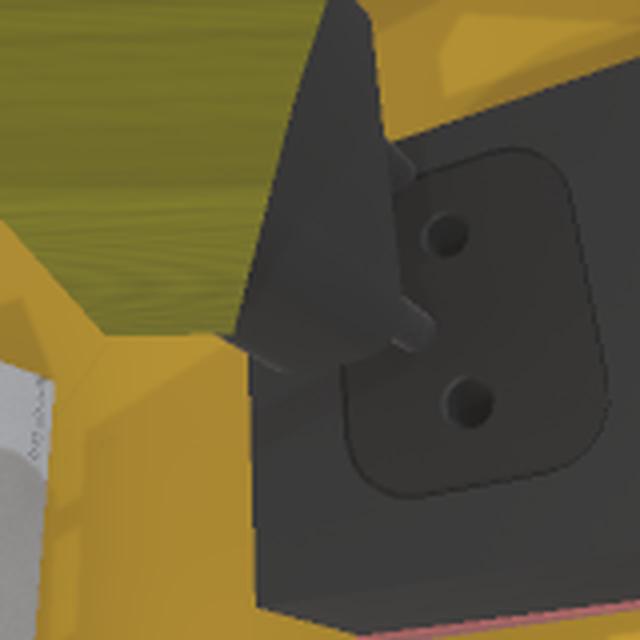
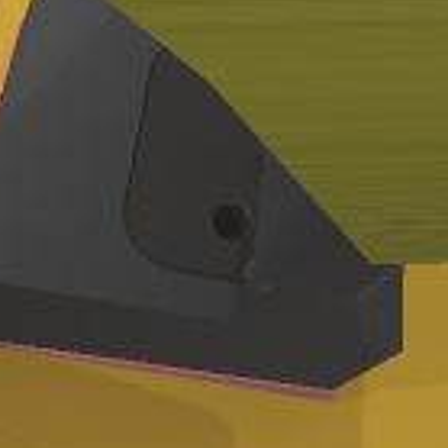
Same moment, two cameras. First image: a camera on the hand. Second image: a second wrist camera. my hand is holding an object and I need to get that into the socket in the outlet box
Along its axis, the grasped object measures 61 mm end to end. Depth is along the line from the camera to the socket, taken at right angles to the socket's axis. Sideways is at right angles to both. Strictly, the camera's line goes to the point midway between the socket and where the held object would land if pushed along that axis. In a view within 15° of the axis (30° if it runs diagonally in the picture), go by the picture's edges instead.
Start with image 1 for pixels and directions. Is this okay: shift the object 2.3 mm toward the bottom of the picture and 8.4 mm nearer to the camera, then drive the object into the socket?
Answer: Yes. It's already straight, so go ahead.
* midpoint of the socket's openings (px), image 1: [456, 315]
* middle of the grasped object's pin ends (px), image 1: [408, 252]
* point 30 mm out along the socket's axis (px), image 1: [309, 206]
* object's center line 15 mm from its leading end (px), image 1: [346, 199]
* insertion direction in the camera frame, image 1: [0.57, 0.44, 0.69]
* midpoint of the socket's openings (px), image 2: [240, 158]
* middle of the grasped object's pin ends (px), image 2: [265, 211]
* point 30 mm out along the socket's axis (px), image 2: [332, 54]
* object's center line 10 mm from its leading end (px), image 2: [292, 180]
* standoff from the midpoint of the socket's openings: 1.7 mm
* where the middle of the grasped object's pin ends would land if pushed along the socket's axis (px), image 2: [260, 215]
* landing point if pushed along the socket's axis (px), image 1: [415, 257]
